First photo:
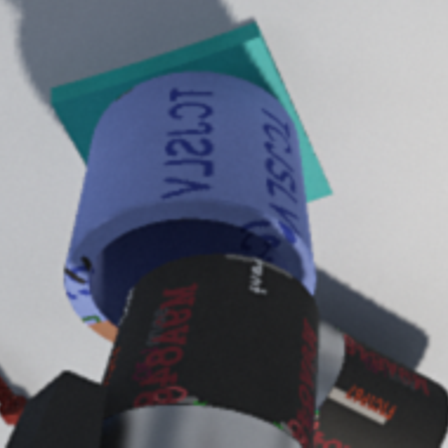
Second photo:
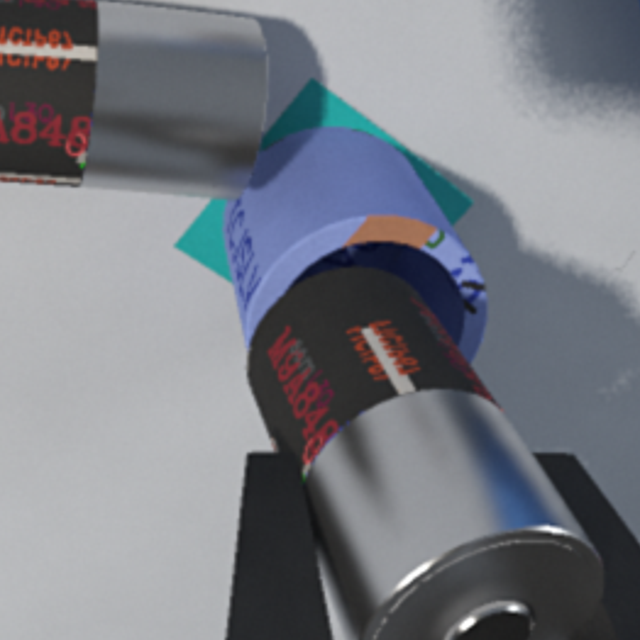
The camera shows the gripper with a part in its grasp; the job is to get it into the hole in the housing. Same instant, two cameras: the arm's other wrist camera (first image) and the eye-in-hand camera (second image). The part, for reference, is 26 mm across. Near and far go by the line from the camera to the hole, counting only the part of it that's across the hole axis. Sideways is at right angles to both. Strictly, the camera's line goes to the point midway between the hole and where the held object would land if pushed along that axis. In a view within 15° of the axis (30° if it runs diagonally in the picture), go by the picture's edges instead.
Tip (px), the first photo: [221, 319]
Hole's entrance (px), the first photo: [189, 287]
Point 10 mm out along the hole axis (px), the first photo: [186, 337]
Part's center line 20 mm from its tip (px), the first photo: [202, 423]
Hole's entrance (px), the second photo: [369, 329]
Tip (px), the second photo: [340, 352]
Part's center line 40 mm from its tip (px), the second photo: [450, 560]
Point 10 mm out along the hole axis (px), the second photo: [386, 370]
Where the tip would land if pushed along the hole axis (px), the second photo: [334, 334]
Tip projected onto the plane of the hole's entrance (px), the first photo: [222, 297]
